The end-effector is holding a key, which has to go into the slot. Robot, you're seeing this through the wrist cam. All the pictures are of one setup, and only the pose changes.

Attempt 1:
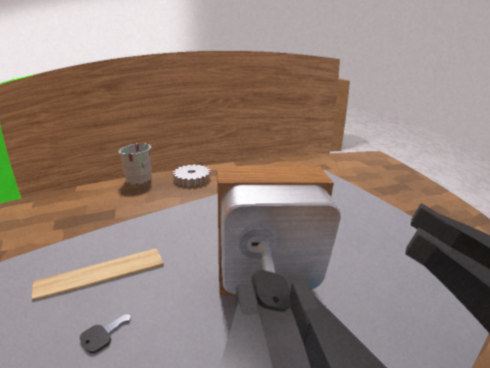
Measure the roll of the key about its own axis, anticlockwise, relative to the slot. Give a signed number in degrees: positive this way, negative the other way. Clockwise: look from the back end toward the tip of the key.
-27
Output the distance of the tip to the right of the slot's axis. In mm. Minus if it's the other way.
3.0

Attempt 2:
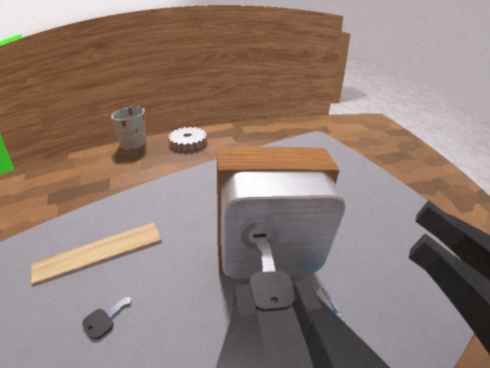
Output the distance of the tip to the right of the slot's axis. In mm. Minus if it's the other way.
0.7

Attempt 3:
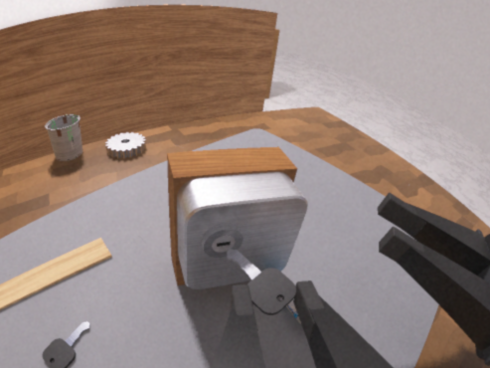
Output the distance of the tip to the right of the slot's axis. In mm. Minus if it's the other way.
1.1

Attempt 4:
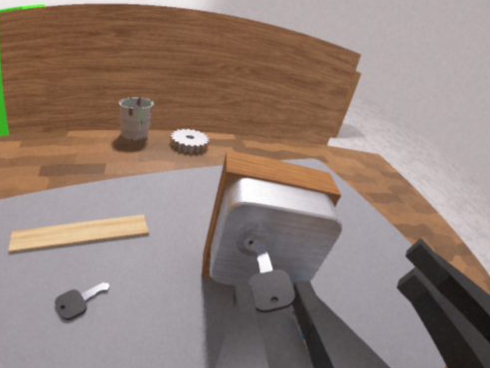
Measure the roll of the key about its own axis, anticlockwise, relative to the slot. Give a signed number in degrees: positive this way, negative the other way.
19
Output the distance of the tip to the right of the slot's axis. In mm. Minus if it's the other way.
0.7

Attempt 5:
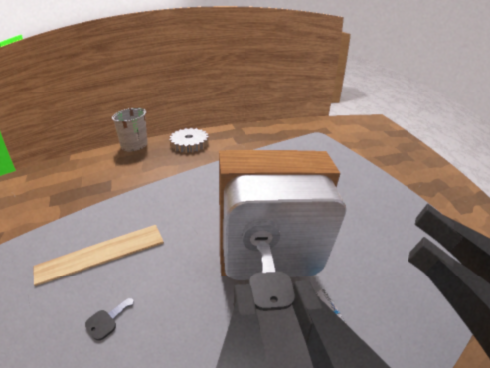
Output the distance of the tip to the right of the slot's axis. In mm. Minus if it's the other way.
0.0

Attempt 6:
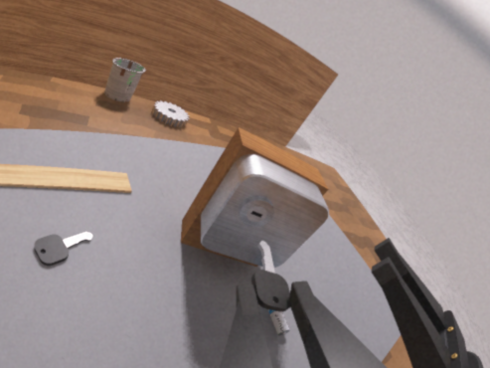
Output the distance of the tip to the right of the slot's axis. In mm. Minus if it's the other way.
0.0

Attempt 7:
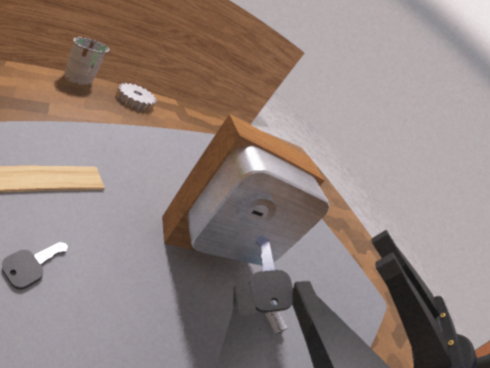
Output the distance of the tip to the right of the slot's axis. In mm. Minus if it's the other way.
-2.7

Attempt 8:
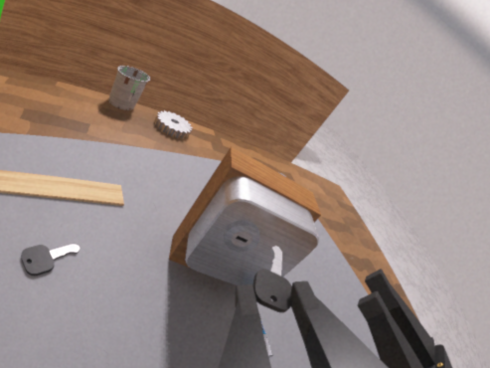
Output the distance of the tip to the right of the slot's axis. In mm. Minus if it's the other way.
20.4
